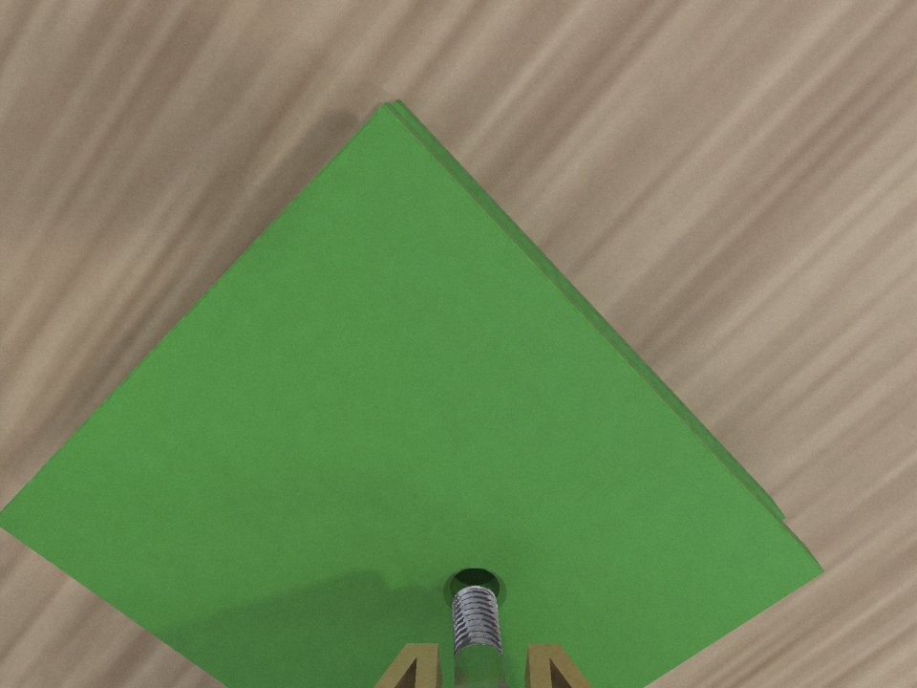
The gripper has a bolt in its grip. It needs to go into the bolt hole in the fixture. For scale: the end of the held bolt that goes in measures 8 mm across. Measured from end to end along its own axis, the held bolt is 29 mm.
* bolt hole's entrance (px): [474, 592]
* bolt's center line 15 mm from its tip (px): [479, 671]
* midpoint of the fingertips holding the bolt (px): [483, 661]
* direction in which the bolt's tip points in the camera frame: [-0.03, -0.36, 0.93]
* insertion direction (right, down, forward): [0.02, -0.36, 0.93]
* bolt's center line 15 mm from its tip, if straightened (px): [475, 671]
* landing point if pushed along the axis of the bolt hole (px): [474, 596]
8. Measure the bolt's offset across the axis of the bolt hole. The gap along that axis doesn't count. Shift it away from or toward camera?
Toward
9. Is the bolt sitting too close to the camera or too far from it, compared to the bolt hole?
Too far
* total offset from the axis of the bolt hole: 0.9 mm
